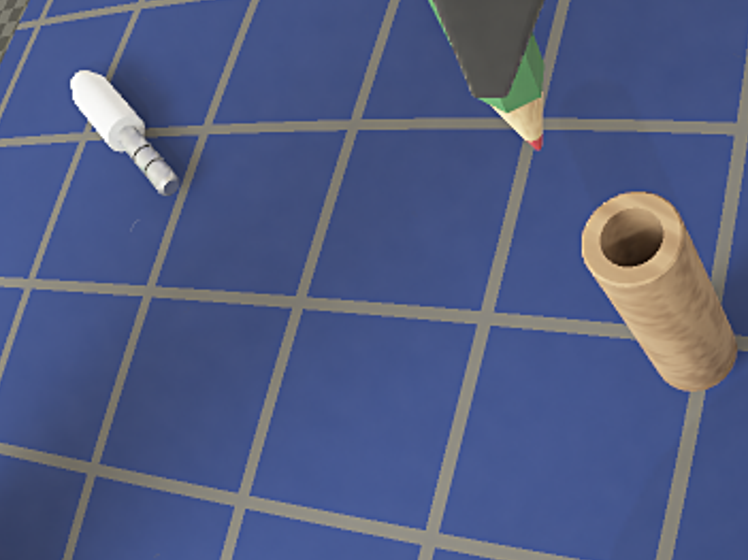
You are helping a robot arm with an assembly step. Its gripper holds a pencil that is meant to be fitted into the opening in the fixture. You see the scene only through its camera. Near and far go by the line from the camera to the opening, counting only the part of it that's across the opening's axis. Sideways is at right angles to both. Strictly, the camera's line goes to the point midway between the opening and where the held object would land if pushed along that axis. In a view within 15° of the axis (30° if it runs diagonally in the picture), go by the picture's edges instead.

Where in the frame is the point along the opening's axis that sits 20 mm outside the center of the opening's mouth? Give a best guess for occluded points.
(594, 172)
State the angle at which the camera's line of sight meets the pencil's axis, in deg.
29
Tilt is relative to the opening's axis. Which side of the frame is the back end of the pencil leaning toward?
Right
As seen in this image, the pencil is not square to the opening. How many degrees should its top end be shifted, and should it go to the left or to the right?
6 degrees, to the left
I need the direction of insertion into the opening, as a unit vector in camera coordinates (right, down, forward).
[0.41, 0.30, 0.86]
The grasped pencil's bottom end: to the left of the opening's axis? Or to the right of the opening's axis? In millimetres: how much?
4.8 mm left
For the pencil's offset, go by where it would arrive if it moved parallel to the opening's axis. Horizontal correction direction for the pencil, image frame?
right
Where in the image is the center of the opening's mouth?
(631, 237)
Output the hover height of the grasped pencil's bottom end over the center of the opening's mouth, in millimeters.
20.9
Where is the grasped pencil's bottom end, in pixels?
(538, 147)
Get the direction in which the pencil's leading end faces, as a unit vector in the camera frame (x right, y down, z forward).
[0.27, 0.22, 0.94]
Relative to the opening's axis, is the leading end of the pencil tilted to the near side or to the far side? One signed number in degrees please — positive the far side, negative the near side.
8
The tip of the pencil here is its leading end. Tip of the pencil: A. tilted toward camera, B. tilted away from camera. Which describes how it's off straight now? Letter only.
B
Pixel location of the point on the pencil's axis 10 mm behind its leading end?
(524, 113)
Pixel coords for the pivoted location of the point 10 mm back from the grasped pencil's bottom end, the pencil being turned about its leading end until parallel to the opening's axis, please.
(513, 109)
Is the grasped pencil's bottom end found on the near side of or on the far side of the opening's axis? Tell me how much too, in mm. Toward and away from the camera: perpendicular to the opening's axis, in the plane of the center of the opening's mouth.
8.1 mm to the far side
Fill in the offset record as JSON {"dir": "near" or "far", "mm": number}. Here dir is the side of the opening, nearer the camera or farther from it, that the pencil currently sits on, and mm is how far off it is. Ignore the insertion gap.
{"dir": "far", "mm": 8.1}
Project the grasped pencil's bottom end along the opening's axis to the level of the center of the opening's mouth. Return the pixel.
(582, 214)
